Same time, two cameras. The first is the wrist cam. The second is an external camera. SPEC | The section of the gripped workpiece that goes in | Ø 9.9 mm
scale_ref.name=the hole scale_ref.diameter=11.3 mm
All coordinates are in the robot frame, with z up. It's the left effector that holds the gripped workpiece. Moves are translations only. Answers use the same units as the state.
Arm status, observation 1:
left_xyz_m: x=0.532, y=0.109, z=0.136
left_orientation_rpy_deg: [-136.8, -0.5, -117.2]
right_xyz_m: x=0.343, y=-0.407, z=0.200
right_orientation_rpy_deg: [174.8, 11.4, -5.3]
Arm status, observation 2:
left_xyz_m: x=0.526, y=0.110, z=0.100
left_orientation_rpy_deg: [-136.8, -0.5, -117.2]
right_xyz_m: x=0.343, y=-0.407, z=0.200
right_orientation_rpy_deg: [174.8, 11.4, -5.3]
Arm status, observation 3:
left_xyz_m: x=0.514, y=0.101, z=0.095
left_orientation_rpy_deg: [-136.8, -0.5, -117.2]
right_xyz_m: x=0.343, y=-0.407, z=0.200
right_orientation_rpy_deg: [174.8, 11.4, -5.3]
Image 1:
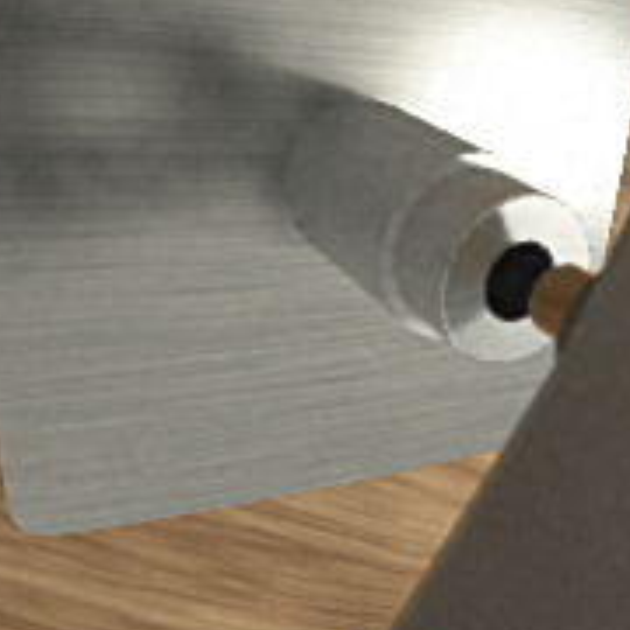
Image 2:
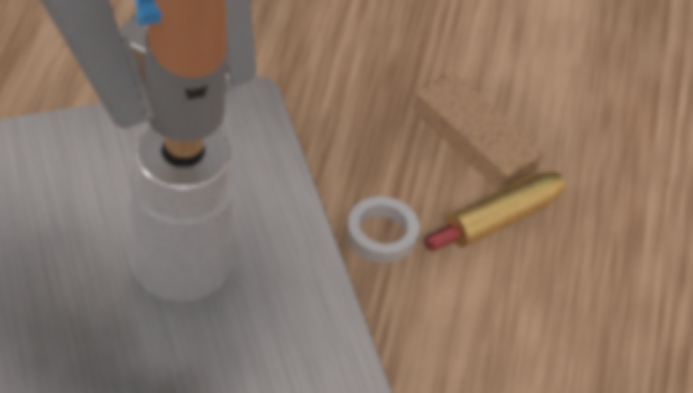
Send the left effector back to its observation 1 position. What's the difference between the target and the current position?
x=0.018, y=0.008, z=0.041

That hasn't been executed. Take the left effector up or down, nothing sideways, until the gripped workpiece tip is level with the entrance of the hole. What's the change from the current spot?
x=0.000, y=0.000, z=-0.005
